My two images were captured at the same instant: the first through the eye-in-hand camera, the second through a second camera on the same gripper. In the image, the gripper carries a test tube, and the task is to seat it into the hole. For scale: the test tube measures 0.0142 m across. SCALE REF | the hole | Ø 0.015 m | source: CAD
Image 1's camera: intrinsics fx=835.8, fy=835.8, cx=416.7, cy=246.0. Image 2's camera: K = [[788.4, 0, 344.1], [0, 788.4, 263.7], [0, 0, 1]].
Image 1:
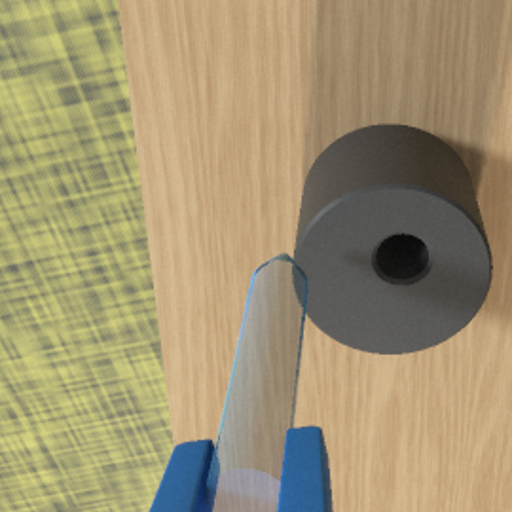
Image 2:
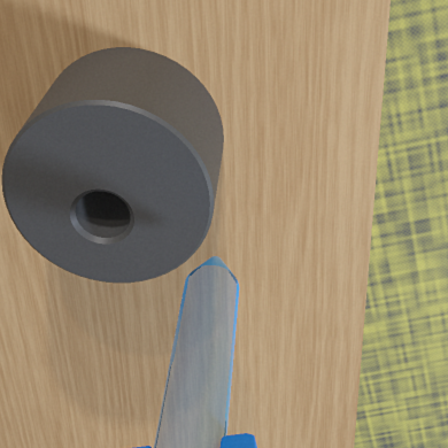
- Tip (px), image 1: (283, 258)
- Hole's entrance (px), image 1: (402, 259)
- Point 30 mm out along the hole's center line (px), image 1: (407, 320)
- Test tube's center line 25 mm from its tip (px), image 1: (275, 312)
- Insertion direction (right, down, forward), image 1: [-0.06, -0.50, 0.87]
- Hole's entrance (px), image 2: (102, 217)
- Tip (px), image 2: (215, 261)
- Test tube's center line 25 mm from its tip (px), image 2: (208, 316)
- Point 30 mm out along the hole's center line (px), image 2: (78, 277)
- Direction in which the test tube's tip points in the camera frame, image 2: [-0.06, -0.54, 0.84]
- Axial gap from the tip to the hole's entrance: 11.8 mm
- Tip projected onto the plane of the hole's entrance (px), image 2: (218, 239)
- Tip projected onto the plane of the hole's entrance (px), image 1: (287, 236)
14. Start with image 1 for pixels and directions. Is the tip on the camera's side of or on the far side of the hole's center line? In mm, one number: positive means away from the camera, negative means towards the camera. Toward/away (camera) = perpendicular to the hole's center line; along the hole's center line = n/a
-6.0
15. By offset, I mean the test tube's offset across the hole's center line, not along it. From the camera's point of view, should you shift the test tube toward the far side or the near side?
The far side
